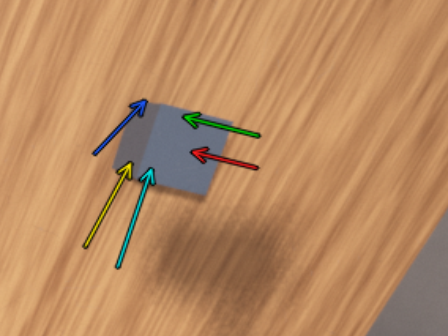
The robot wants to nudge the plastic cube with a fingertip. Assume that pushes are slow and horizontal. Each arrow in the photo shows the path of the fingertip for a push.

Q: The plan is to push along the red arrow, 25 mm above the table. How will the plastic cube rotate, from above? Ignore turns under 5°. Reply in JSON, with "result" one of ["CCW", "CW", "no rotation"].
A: {"result": "no rotation"}
